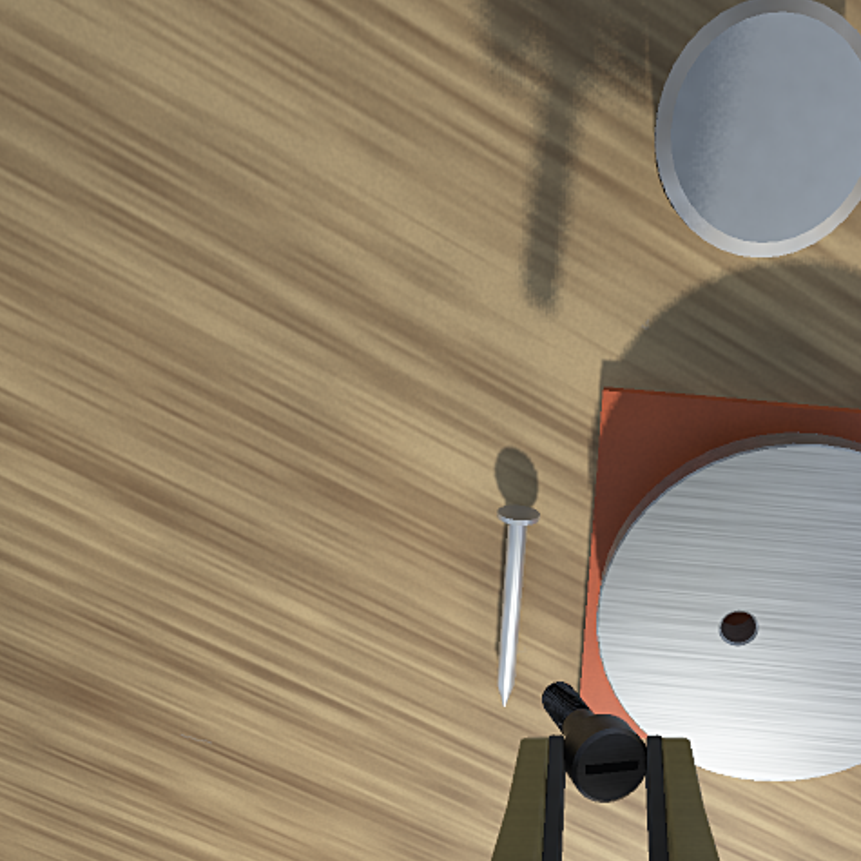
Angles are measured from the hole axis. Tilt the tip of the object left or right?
Right

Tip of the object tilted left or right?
Left

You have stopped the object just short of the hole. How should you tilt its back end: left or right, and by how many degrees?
Left, 21.7°

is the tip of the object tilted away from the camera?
yes

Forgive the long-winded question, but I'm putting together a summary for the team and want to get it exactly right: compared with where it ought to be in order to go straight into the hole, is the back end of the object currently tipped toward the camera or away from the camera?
Toward

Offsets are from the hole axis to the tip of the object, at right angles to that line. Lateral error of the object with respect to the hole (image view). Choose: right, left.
Left

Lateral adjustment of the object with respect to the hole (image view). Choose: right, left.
Right

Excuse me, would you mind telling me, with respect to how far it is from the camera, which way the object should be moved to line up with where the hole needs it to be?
Nearer the camera

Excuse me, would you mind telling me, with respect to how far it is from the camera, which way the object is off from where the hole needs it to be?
Too far from the camera
